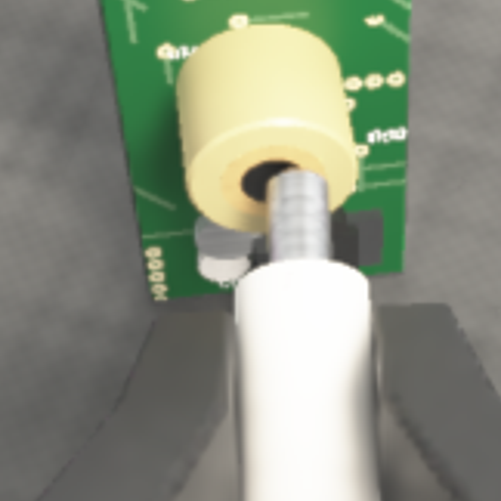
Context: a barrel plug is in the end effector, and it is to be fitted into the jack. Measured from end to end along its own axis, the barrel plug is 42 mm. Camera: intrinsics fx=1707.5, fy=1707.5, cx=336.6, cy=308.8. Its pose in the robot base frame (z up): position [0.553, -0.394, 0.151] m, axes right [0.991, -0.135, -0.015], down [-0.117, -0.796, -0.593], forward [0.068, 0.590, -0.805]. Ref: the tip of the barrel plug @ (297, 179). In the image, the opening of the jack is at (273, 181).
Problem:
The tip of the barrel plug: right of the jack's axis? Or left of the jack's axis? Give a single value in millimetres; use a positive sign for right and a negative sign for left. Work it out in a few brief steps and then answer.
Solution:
Leading end at (297, 179), jack at (273, 181)
Gap along the axis ≈ 1.5 mm
Pushed straight in, it lands at (295, 166)
Its miss has a component of 24.1 px right
Scale that way ≈ 11.26 px/mm
Offset = 24.1 / 11.26 = 2.1 mm
Answer: 2.1
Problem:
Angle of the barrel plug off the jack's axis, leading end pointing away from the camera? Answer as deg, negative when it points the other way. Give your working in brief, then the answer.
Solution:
Leading end at (297, 179)
20 mm back along its center line: (305, 388)
If it were straight, that would be at (327, 364)
The difference has a component of 24.4 px away from the camera
At about 6.83 px/mm, that's 24.4 / 6.83 = 3.6 mm
Its tail end leans asin(3.6 / 20) = 10° that way, so its leading end points toward the camera
Answer: -10
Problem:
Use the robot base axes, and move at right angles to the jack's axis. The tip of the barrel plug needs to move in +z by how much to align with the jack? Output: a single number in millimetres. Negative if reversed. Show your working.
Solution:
Move right ≈ -2.1 mm, along [1.00, 0.00, 0.06]
Move away from the camera ≈ 1.5 mm, along [0.06, 0.00, -1.00]
z: -2.1 × 0.06 + 1.5 × -1.0 = -1.6 mm
Answer: -1.6
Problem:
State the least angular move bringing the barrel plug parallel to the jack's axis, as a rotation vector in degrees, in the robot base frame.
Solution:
[-11, 0, 5]
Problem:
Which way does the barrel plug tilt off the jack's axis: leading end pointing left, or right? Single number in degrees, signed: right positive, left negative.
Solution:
6
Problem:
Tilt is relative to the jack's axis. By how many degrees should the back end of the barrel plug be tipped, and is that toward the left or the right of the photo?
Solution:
6°, toward the right.
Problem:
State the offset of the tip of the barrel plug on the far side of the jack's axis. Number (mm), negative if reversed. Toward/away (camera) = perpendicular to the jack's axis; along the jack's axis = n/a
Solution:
-1.5
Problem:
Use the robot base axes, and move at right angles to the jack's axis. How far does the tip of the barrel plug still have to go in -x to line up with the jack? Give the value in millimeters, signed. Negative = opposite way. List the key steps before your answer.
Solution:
Move right ≈ -2.1 mm, along [1.00, 0.00, 0.06]
Move away from the camera ≈ 1.5 mm, along [0.06, 0.00, -1.00]
x: -2.1 × 1.0 + 1.5 × 0.06 = -2.0 mm
Answer: 2.0
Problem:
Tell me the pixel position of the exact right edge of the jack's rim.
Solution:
(306, 176)
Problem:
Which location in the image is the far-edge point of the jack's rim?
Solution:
(276, 202)
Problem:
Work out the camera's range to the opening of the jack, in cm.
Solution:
15.3 cm
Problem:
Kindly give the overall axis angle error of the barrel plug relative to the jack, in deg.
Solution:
12 degrees
